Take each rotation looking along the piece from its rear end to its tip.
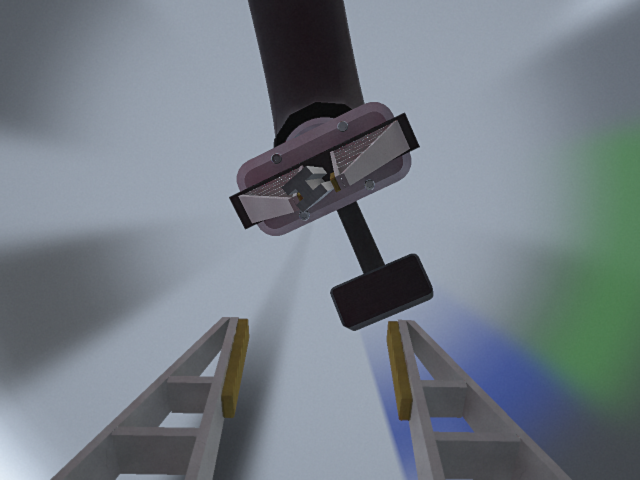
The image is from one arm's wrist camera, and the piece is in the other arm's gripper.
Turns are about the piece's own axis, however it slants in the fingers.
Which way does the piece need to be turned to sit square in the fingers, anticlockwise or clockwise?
Anticlockwise
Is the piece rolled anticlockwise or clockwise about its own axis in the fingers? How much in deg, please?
15 deg clockwise
